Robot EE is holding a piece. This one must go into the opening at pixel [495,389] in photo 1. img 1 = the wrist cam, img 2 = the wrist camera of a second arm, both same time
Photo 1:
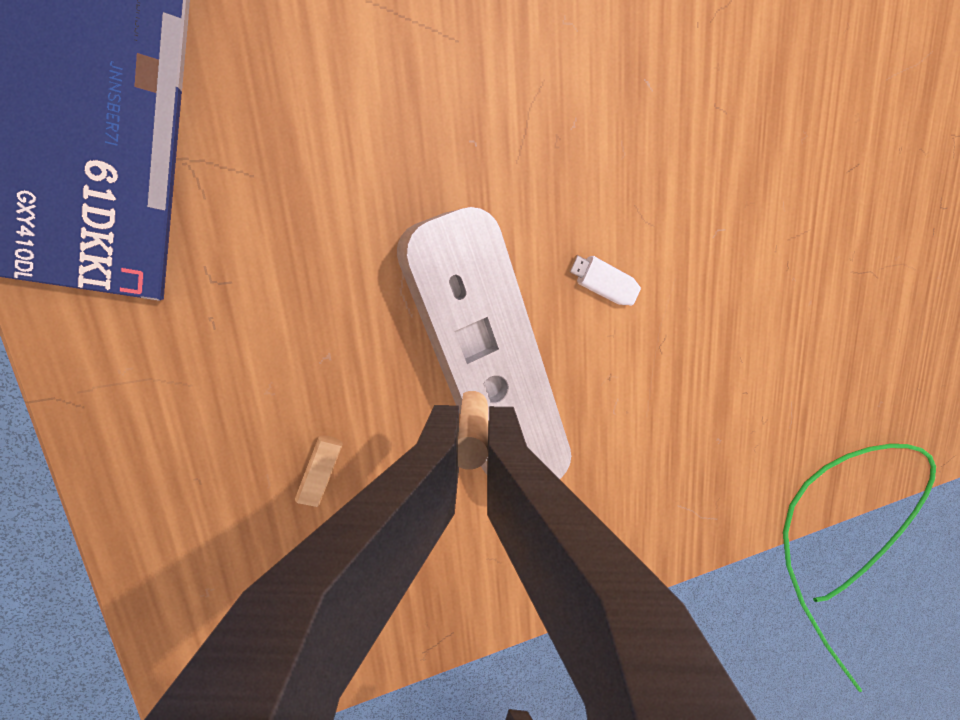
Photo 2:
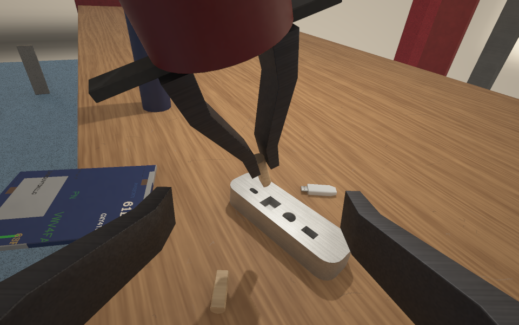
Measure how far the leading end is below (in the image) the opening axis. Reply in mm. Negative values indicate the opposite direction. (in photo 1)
-8.3
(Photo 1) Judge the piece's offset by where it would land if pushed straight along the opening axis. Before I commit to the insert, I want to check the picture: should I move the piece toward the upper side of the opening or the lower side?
Move it toward the lower side in the picture.
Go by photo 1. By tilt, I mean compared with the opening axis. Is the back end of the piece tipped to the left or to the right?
left
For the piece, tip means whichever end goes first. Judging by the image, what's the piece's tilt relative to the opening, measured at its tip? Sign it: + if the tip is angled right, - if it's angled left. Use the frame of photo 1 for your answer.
20.1°
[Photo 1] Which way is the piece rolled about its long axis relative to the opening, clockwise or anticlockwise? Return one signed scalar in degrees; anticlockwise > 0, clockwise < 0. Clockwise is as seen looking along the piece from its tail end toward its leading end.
-19.9
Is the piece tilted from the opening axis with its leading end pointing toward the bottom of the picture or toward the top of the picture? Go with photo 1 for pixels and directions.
up
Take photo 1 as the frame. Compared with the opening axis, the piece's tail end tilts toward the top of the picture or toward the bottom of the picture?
down
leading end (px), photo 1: [472, 405]
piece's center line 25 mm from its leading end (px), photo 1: [469, 448]
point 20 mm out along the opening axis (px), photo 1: [515, 405]
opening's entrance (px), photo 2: [289, 217]
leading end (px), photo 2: [264, 181]
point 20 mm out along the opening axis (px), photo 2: [292, 199]
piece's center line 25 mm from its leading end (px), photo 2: [258, 160]
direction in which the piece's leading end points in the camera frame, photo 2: [0.19, 0.64, 0.74]
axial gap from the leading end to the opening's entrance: 36.5 mm
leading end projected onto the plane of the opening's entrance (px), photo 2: [261, 216]
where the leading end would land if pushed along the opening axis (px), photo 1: [441, 374]
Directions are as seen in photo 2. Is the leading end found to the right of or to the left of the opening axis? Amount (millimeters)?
left, 23.0 mm
